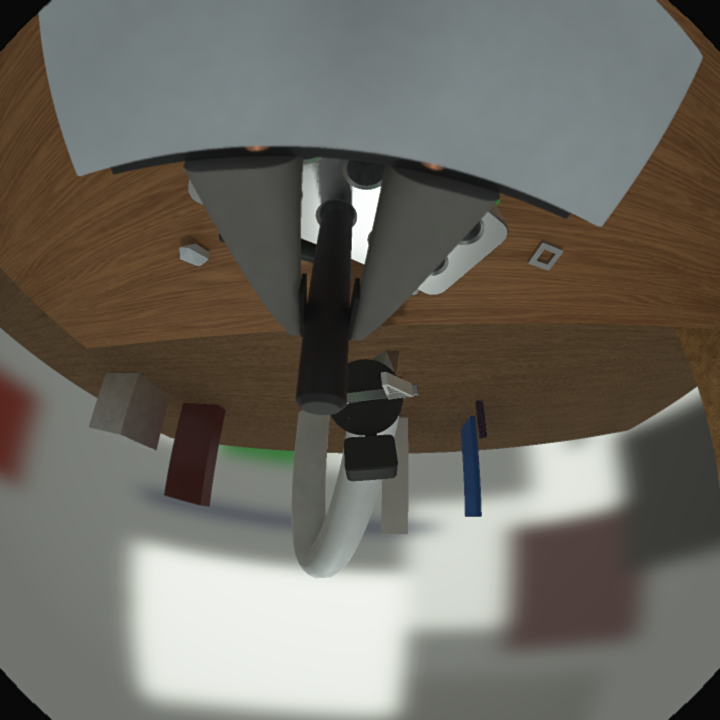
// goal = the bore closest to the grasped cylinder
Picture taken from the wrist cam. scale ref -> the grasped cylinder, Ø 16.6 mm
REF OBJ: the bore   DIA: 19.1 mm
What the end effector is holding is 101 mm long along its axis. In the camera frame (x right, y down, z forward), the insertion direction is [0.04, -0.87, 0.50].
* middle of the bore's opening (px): (336, 216)
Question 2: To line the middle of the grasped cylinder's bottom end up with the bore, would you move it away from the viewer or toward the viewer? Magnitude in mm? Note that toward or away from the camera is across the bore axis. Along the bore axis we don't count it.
away, 1 mm
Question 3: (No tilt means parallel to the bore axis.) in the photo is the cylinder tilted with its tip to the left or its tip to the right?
left
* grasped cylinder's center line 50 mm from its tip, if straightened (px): (325, 287)
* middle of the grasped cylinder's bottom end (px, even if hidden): (336, 220)
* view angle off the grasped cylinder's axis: 34 deg
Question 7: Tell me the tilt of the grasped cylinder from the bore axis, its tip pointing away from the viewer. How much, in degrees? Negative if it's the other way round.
-1
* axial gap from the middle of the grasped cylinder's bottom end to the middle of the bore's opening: 5 mm
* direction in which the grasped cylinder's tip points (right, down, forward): [0.01, -0.88, 0.48]
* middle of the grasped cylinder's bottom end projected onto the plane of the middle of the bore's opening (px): (337, 215)
